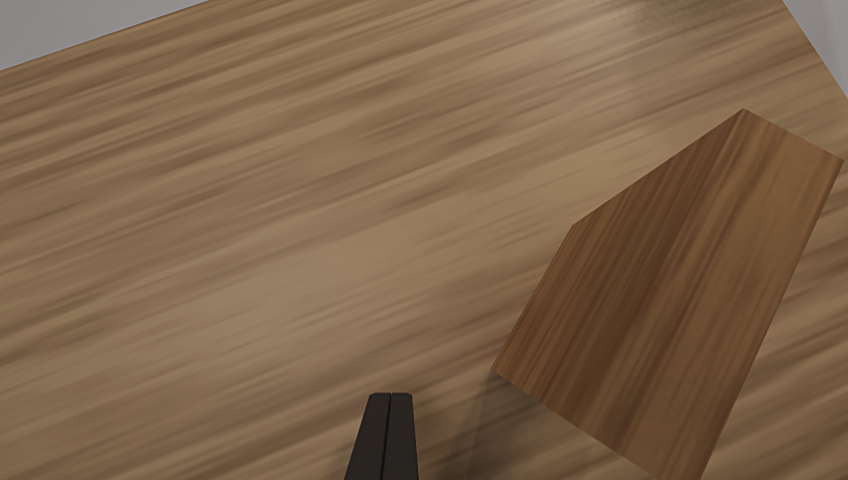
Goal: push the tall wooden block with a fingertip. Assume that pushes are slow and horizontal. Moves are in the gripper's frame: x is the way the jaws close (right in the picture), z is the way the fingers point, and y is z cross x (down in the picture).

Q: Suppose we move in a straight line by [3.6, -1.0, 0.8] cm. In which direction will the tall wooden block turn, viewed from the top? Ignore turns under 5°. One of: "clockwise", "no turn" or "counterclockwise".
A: counterclockwise

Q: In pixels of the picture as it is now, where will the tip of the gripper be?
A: [513, 356]

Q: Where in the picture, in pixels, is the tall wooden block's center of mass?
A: [604, 301]
